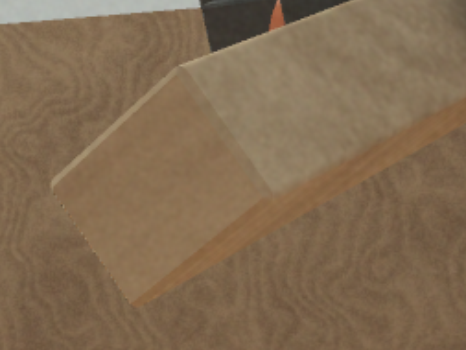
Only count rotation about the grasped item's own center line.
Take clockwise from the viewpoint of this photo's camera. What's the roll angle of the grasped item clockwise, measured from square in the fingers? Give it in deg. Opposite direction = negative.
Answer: -28
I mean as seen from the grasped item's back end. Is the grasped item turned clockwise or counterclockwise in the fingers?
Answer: Clockwise
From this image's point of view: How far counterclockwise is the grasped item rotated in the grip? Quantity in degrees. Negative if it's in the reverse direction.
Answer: 28
